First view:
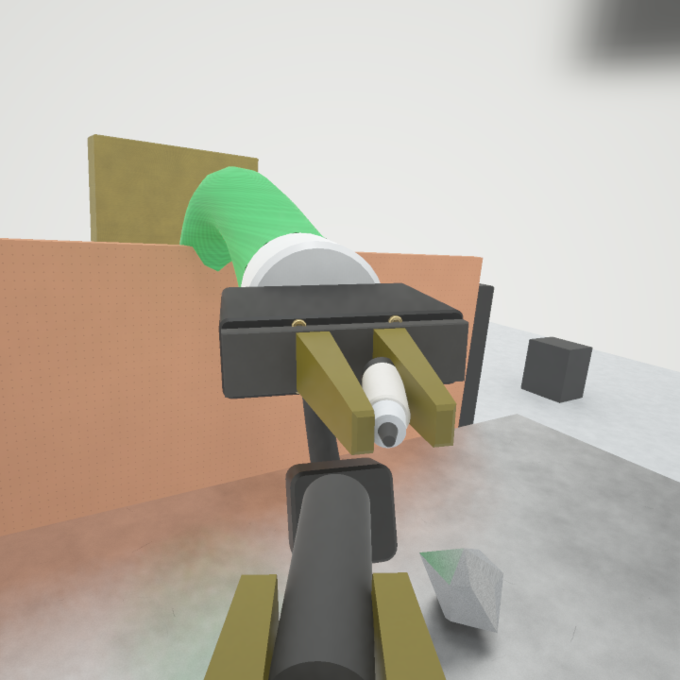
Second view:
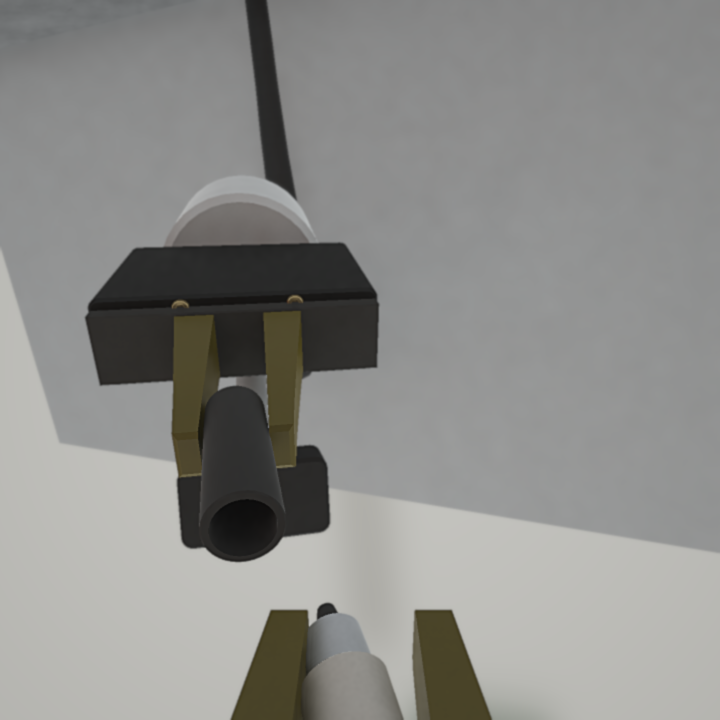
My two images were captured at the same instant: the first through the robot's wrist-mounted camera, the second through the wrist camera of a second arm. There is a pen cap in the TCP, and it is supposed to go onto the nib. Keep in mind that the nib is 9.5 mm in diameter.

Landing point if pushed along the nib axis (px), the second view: (247, 578)
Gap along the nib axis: 12 mm
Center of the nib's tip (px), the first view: (389, 441)
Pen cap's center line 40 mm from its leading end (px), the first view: (322, 675)
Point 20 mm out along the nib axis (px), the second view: (306, 529)
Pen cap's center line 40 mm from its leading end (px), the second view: (235, 420)
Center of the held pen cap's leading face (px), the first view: (336, 503)

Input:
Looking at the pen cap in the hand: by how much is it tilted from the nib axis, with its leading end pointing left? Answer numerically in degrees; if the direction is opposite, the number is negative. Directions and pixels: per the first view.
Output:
0
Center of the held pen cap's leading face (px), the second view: (243, 528)

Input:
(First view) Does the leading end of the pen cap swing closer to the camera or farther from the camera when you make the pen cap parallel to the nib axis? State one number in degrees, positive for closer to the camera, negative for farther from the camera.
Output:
0

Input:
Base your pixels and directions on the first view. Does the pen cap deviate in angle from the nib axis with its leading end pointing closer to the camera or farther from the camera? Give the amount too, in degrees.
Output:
0°
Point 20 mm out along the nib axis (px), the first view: (394, 490)
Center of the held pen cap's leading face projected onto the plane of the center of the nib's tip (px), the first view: (338, 474)
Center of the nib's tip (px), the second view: (325, 609)

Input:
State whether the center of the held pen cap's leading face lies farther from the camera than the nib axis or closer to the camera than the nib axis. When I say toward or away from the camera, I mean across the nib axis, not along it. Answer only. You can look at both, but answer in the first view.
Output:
Farther

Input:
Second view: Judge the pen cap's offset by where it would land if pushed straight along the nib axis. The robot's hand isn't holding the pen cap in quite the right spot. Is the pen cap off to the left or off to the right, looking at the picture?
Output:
It's off to the left.
